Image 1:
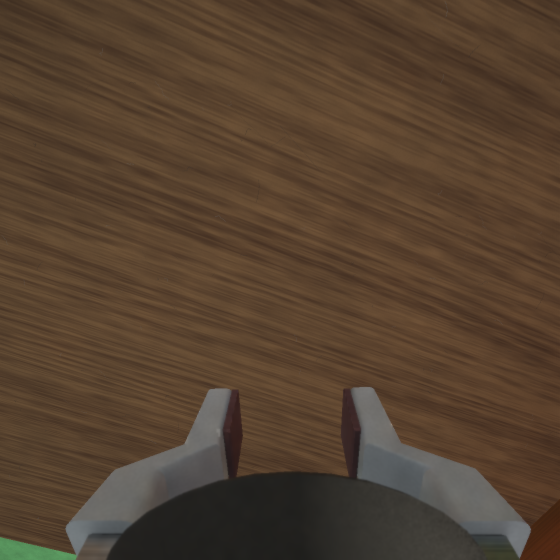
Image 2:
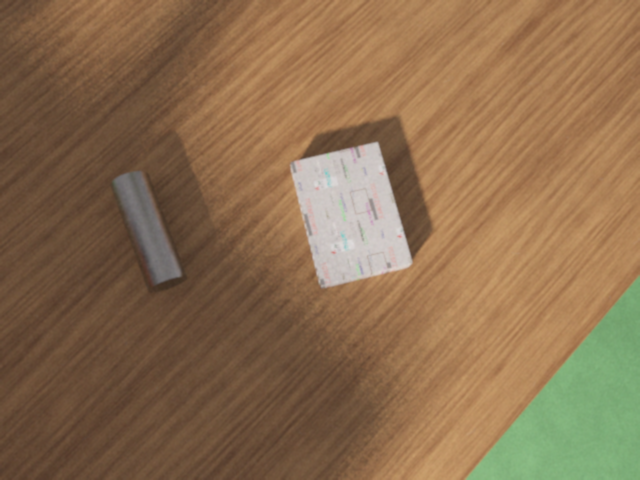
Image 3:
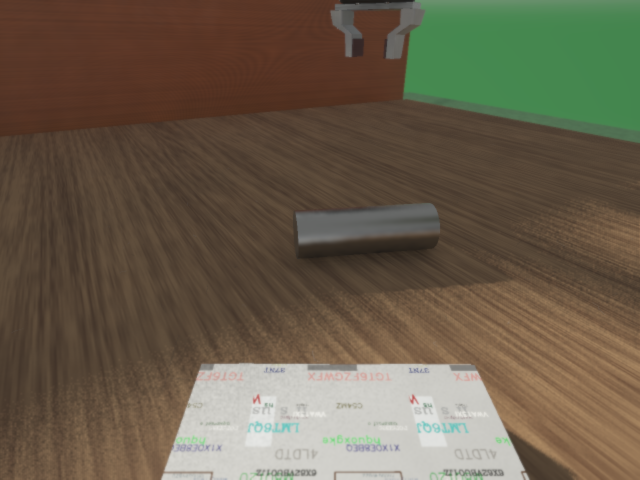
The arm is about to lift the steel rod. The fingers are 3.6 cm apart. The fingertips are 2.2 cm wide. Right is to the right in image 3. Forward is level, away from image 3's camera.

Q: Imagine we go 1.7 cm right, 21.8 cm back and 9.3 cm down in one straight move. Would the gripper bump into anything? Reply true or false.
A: false
